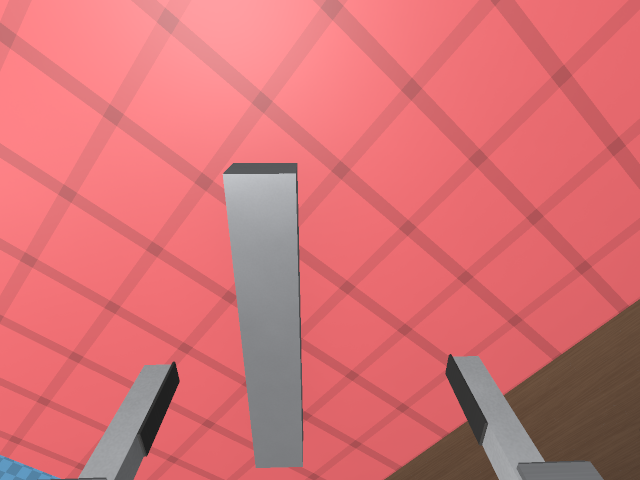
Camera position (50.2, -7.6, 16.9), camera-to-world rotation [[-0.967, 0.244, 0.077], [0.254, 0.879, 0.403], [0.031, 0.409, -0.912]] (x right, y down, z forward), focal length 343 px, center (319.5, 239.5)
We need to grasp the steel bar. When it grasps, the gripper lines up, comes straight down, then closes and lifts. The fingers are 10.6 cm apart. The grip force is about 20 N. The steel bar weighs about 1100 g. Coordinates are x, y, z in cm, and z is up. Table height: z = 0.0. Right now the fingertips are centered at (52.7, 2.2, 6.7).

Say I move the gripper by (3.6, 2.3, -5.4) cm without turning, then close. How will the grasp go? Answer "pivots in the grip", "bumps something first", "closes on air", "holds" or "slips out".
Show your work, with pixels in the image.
Open fingertips: (169, 342) and (355, 337)
Their height above the table: 1.3 cm
Way in: clear.
The fingers overlap it by 1.0 cm from their tips.
Width at the pads: 3.0 cm
Once gripped, the pads press on it head-on.
Weight: about 1100 g
Center of mass: (273, 338), 0.1 cm horizontally from the middle of where it's gripped
The pads can hold that.
Answer: holds

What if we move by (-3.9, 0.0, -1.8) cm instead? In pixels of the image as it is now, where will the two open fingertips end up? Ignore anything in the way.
(278, 319) and (520, 313)

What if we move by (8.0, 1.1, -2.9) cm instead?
(57, 377) and (270, 371)

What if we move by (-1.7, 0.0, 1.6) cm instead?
(207, 395) and (510, 386)

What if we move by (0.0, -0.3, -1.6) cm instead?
(187, 338) and (432, 331)
